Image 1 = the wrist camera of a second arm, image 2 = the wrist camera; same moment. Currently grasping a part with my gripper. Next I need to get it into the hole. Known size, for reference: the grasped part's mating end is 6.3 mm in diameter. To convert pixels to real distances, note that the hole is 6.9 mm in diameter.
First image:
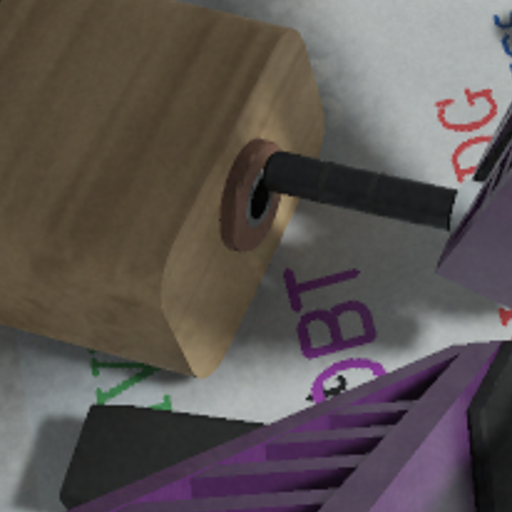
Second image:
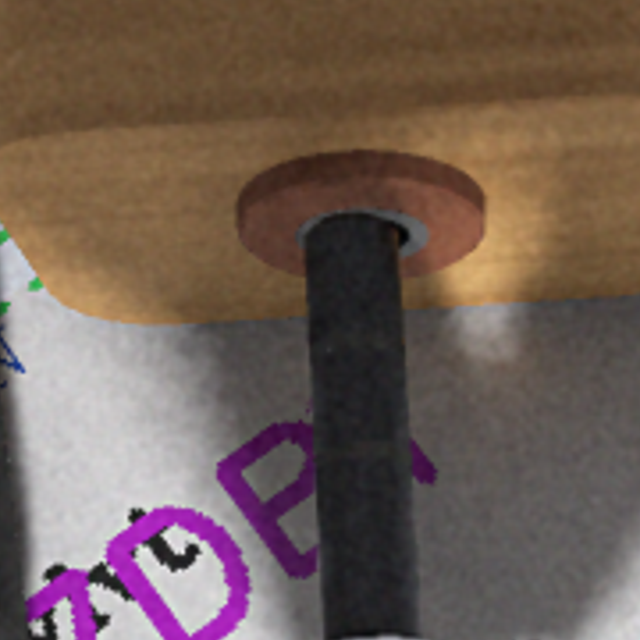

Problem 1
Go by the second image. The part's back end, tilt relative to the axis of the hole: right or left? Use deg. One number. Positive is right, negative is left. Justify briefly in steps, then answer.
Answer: Tip at [350, 225]
20 mm back along its center line: [365, 509]
If it were straight, that would be at [355, 509]
The difference has a component of 10.3 px right
At about 15.52 px/mm, that's 10.3 / 15.52 = 0.7 mm
Its back end leans asin(0.7 / 20) = 2° that way, so its tip points left
So: 2
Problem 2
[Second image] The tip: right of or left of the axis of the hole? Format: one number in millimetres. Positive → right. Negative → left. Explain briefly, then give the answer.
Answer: Tip at [350, 225], hole at [362, 236]
Gap along the axis ≈ 3.1 mm
Pushed straight in, it lands at [349, 183]
Its miss has a component of 11.8 px left
Scale that way ≈ 14.49 px/mm
Offset = 11.8 / 14.49 = 0.8 mm
So: -0.8
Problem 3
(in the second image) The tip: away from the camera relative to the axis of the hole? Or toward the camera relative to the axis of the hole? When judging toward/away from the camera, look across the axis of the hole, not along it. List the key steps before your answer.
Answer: The second image: tip at [350, 225], hole at [362, 236]
The first image: tip at [268, 169], hole at [260, 197]
Let g be the gap along the axis, d the offset away from the second image's camera, and s the offset to the right in the second image
s ≈ -0.8 mm
In the second image it looks -0.7 mm out along the axis: 0.91 g + 0.41 d = -0.7
In the first image it looks -4.4 mm across the axis (down is positive): 0.59 d - 0.81 s = -4.4
Solving: g = 3.1 mm, d = -8.6 mm
So: Toward
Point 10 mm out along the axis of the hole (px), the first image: [321, 213]
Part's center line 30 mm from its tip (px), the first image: [460, 212]
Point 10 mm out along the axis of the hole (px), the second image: [364, 368]
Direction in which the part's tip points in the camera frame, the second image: [-0.07, -0.95, 0.29]
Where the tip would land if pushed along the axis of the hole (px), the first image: [249, 164]
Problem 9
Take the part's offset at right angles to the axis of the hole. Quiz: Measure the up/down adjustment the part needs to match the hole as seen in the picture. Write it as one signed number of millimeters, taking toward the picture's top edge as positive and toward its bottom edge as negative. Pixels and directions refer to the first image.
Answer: -4.5 mm
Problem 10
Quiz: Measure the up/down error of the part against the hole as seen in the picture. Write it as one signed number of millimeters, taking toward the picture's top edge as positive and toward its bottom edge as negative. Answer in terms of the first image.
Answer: +4.5 mm
